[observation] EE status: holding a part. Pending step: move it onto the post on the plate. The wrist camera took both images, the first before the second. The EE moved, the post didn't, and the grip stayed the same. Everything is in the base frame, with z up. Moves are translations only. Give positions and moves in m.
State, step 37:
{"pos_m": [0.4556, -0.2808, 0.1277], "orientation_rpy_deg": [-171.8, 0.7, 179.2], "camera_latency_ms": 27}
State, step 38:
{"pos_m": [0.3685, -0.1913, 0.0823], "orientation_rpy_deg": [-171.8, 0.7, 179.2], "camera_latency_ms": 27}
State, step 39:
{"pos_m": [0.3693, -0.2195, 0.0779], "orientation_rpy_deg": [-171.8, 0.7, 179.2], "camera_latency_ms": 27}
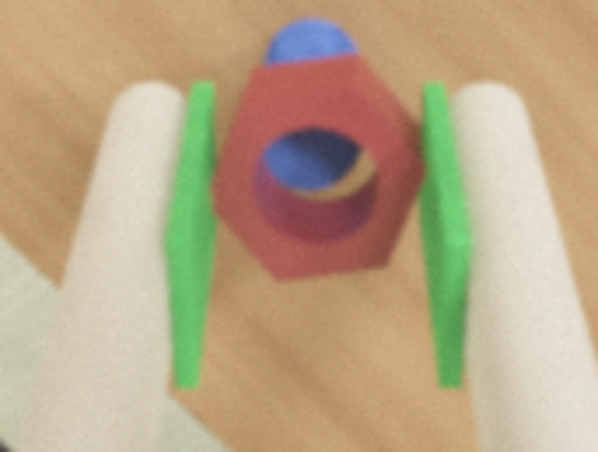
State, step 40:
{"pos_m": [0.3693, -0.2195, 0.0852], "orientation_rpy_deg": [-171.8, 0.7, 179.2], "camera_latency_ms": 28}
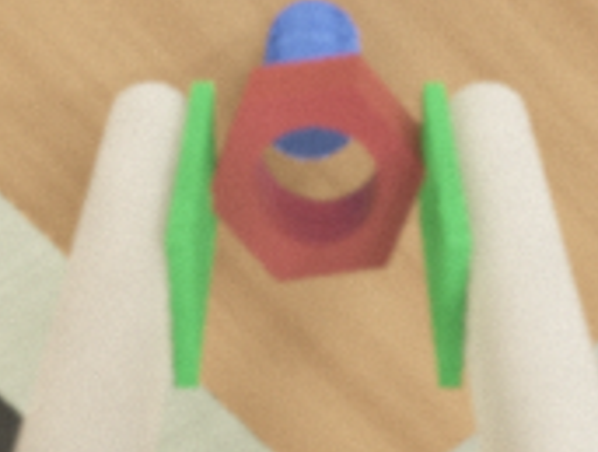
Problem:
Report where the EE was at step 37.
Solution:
[0.4556, -0.2808, 0.1277]

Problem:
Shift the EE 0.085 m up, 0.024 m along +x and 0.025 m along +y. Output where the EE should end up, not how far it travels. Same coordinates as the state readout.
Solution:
[0.3933, -0.1945, 0.1702]
